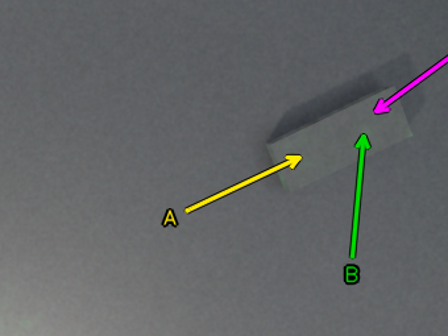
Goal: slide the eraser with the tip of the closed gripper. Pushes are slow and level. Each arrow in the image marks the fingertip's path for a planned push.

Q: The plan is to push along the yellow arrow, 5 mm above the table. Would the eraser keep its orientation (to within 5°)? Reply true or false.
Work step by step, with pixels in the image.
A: The push goes from [186, 210] to [299, 157].
In the image, it goes mostly right.
The center of mass is at [337, 139].
The push's line passes through the center of mass.
Pushing right, through the center of mass, slides it with almost no turn.
Answer: true
